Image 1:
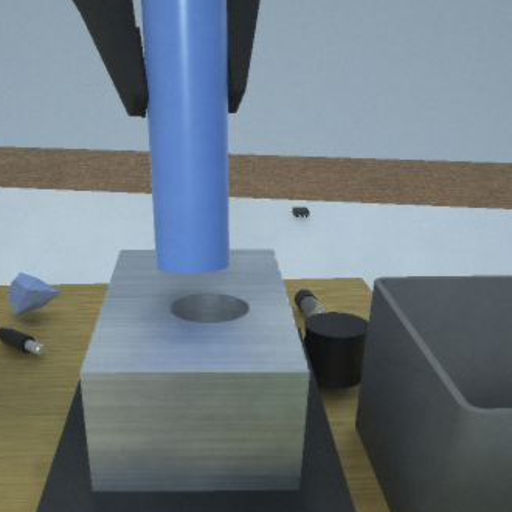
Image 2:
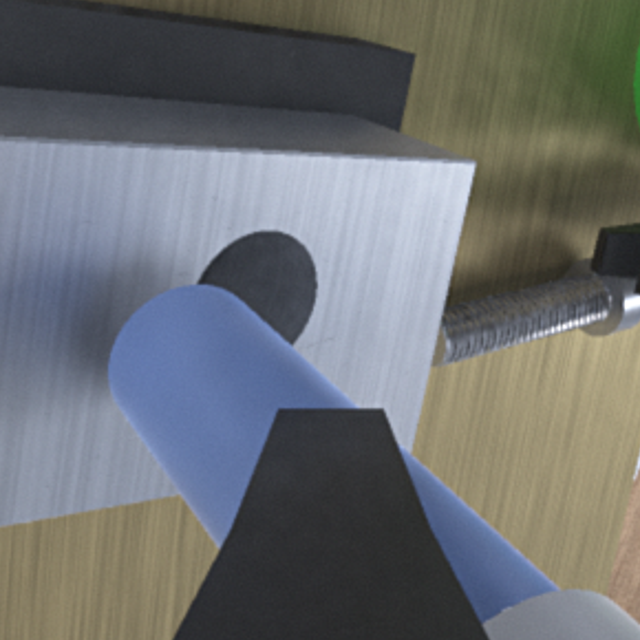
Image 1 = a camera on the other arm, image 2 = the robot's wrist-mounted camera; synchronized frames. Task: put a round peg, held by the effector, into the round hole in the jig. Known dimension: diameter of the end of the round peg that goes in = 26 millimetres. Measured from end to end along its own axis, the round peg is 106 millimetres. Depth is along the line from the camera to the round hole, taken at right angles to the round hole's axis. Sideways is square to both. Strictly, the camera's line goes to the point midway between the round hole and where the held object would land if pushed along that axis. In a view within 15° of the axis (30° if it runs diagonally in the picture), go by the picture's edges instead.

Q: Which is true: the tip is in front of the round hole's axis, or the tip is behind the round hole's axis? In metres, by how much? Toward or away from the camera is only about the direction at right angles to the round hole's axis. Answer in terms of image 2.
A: in front, 0.0121 m
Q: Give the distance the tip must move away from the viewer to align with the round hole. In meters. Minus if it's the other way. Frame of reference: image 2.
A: 0.0121
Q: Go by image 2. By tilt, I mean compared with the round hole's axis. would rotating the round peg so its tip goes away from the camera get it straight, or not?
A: no
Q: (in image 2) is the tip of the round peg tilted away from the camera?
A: yes
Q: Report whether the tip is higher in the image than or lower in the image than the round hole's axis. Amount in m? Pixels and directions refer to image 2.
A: lower, 0.0146 m
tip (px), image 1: (192, 266)
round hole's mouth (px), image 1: (209, 307)
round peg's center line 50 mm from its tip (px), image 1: (187, 108)
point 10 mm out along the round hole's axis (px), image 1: (209, 278)
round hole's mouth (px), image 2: (255, 302)
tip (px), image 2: (185, 359)
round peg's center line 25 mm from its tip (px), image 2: (251, 432)
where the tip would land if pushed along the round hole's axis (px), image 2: (161, 339)
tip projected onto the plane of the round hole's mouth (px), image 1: (193, 289)
